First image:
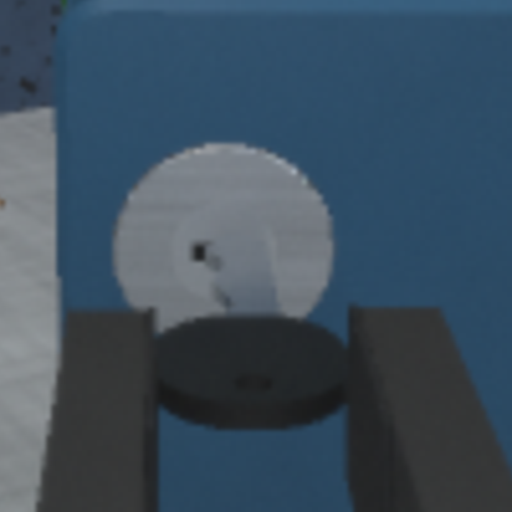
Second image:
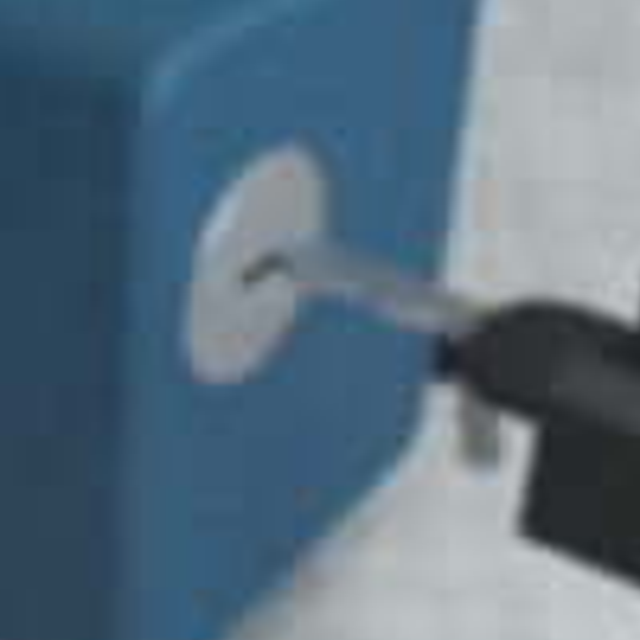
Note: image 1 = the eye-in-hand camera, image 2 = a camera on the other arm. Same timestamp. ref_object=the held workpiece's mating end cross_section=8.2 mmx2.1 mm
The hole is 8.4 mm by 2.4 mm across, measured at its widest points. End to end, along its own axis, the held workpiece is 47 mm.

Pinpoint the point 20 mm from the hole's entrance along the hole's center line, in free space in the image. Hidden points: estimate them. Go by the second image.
(405,327)

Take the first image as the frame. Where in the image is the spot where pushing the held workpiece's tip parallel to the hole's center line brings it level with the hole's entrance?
(233,235)

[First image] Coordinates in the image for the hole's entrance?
(223,252)

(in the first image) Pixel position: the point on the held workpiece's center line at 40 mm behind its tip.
(251,382)

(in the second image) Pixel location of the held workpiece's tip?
(282,254)

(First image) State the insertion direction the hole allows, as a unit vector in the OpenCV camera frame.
[0.01, -0.28, 0.96]

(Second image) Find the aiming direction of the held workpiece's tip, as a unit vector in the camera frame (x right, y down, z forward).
[-0.86, -0.36, 0.37]

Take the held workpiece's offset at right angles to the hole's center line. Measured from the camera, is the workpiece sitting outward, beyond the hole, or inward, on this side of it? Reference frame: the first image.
Inward

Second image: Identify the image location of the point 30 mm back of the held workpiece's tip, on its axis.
(507,342)

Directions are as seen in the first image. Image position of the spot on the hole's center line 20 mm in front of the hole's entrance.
(230,315)

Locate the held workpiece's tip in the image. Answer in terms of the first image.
(234,241)

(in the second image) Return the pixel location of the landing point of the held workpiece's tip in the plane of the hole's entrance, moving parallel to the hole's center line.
(266,248)

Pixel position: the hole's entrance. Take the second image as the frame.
(259,269)
